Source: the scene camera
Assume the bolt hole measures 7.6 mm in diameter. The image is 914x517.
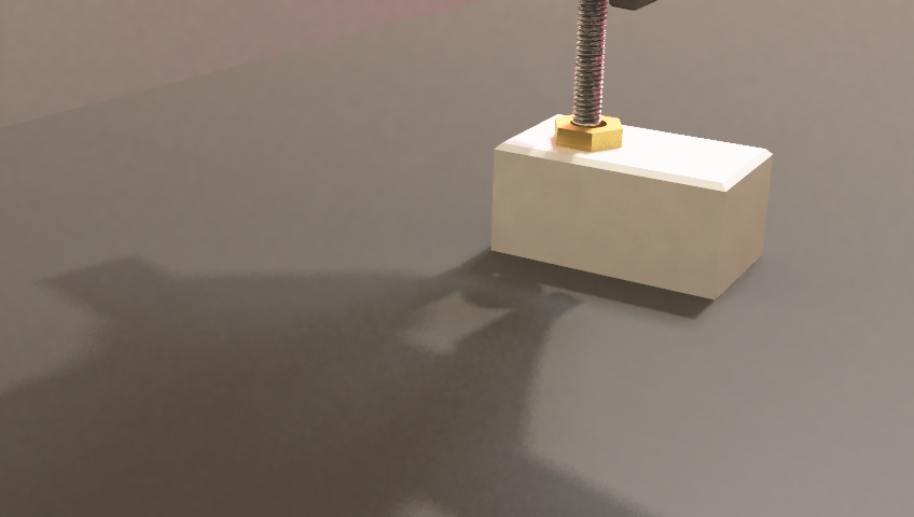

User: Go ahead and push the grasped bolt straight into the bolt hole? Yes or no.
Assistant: Yes. It's lined up and straight, so guide it straight in.
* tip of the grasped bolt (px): [586, 122]
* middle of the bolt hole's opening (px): [588, 122]
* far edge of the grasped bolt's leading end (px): [586, 119]
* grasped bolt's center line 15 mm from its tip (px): [590, 51]
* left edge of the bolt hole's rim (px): [570, 122]
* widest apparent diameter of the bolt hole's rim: 37 px
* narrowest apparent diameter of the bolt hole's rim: 10 px
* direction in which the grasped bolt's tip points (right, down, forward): [-0.02, 0.93, 0.37]
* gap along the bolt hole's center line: 0.02 cm
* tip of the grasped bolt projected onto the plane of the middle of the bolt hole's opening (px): [586, 123]
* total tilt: 0°
